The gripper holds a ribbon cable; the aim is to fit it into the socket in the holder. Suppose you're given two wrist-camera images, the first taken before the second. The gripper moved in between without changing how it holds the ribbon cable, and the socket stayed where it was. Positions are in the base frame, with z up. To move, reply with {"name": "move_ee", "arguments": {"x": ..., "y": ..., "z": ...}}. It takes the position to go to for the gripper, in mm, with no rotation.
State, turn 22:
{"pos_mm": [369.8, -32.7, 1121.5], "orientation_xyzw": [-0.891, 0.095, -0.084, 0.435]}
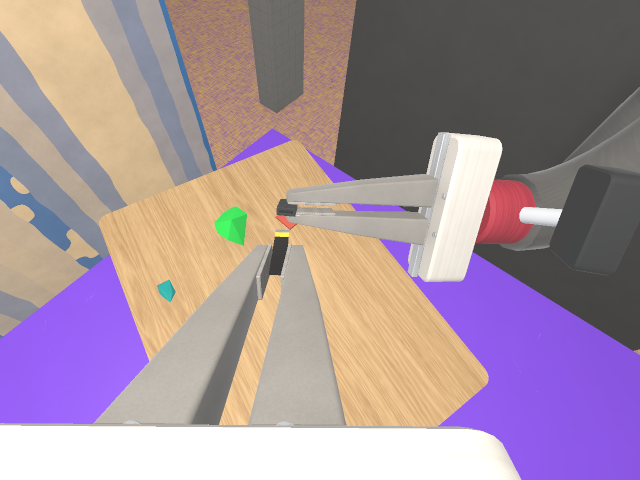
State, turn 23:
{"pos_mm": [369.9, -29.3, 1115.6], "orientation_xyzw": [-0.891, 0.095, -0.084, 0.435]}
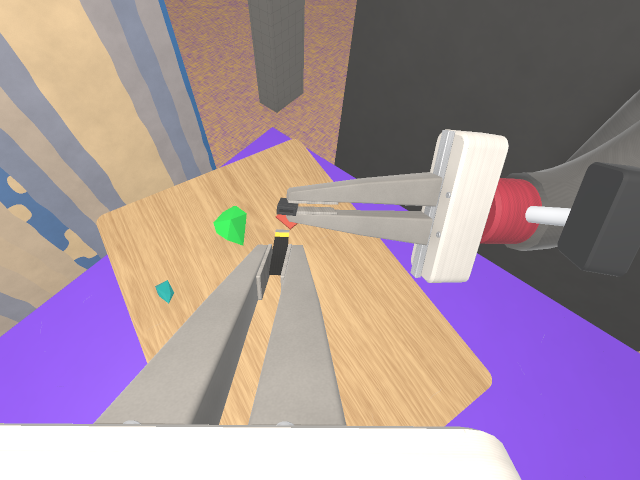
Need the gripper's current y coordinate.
-29.3

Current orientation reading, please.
[-0.891, 0.095, -0.084, 0.435]
